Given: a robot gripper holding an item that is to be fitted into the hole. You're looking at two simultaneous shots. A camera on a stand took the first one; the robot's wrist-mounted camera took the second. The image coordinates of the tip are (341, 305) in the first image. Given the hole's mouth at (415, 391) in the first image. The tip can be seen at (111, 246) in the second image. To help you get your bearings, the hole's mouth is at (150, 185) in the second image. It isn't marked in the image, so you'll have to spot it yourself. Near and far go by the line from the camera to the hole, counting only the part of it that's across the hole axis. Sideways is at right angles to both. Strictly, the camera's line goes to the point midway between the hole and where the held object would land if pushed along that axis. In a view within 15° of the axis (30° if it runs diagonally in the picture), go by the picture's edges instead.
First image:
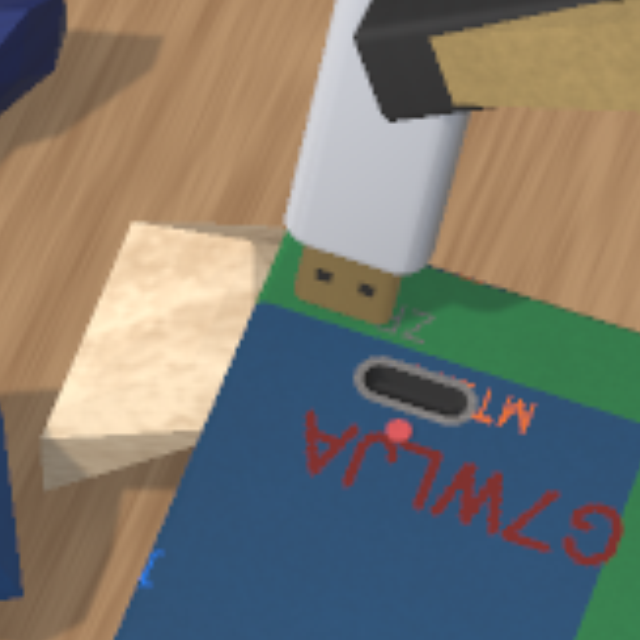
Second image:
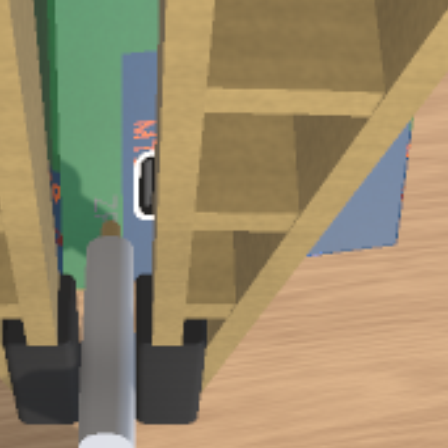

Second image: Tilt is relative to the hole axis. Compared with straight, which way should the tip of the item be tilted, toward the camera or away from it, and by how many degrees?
Toward the camera, 7°
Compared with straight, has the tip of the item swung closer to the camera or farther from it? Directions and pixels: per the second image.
farther
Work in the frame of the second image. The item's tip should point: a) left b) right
a
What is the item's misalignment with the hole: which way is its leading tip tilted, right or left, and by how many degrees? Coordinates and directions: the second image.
Right, 14 degrees
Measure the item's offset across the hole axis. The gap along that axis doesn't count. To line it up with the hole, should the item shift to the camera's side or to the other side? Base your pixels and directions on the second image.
the camera's side
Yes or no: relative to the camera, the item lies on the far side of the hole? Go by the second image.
Yes
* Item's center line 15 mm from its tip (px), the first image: (377, 161)
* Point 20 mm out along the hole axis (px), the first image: (442, 246)
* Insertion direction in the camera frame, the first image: [0.01, 0.45, 0.89]
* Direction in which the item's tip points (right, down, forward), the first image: [-0.10, 0.65, 0.75]
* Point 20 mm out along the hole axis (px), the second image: (198, 266)
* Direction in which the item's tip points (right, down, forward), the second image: [0.00, -0.68, 0.73]
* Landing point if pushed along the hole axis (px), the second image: (110, 245)
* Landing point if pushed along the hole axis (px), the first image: (341, 308)
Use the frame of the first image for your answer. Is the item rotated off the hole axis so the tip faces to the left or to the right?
Left
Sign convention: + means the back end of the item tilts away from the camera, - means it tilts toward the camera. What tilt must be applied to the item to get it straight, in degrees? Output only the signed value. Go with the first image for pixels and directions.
-15
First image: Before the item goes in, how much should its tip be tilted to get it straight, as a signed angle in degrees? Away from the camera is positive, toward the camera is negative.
+15°
